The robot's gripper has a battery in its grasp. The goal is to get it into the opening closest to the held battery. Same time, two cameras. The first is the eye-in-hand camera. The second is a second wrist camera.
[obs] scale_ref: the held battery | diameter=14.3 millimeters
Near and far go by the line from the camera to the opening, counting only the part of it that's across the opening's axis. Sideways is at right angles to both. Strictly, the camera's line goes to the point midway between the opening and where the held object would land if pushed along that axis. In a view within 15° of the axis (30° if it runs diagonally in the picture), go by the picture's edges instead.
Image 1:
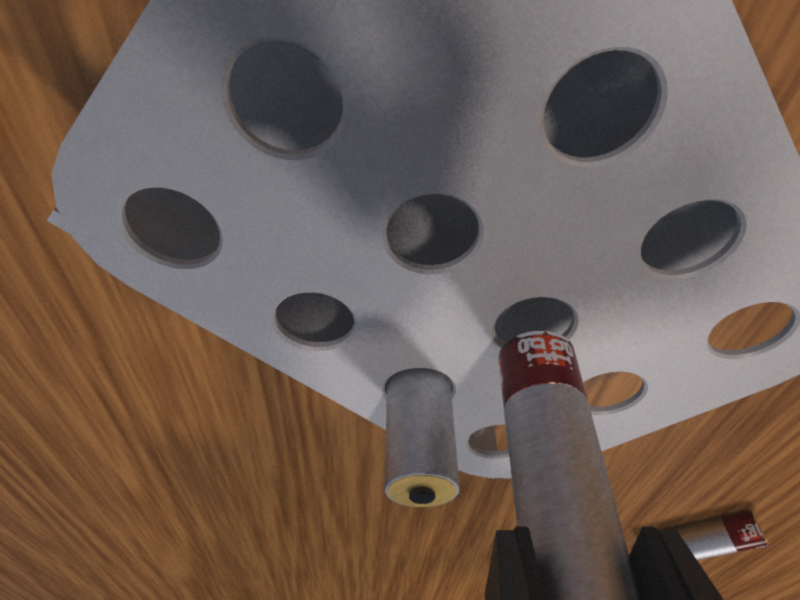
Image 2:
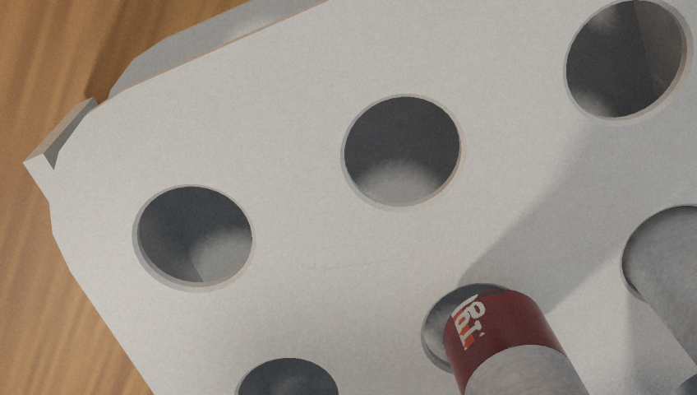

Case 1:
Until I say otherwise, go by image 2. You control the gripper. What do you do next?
Tilt the battery's rear end 3° to the near side, pivoting on its tip. Shift the battery 2 mm left and 2 mm to the far side. Then guide it straight in.
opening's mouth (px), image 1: [534, 327]
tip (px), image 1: [535, 354]
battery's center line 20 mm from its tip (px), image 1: [553, 448]
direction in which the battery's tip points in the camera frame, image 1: [0.06, -0.68, 0.73]
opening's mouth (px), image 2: [476, 331]
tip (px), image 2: [492, 330]
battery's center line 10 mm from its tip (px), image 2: [514, 378]
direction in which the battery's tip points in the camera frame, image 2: [-0.10, -0.45, 0.89]
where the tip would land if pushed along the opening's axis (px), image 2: [486, 313]
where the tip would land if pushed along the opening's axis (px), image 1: [531, 338]
